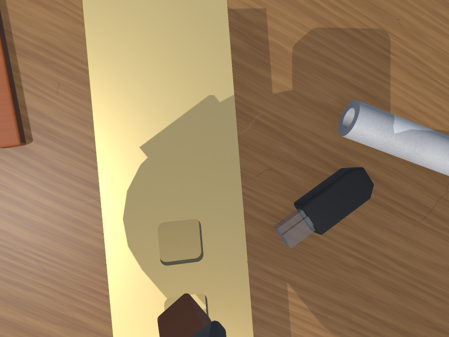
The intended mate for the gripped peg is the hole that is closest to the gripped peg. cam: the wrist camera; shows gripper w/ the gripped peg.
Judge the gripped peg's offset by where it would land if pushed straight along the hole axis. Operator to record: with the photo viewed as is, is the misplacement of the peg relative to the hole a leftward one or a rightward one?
Leftward
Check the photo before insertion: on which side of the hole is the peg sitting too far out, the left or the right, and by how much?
The left, 1 mm
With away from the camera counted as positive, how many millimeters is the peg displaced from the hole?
-2 mm
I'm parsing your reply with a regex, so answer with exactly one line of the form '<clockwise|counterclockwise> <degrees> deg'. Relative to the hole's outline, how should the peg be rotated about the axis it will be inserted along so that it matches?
clockwise 34 deg
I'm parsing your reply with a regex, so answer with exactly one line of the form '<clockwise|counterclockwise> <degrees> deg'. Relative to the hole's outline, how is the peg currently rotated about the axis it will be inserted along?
counterclockwise 34 deg
